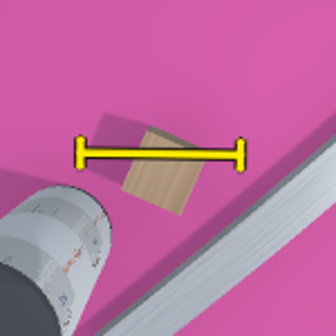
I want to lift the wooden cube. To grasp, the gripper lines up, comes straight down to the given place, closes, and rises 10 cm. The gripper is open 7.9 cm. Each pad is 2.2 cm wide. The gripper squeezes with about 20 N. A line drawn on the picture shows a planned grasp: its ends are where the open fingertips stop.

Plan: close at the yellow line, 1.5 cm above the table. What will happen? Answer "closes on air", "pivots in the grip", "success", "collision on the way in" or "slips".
success
